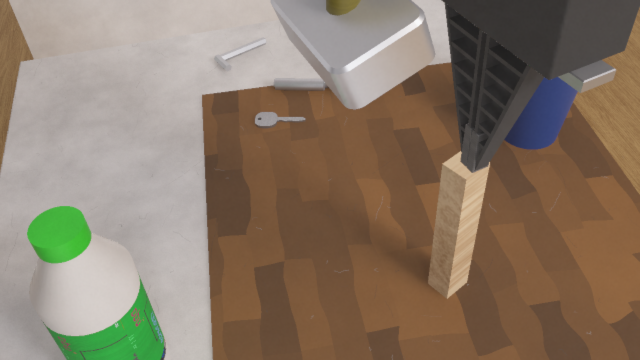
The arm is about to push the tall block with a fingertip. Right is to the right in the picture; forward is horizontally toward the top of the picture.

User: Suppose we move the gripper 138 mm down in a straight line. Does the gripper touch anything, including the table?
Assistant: Yes.
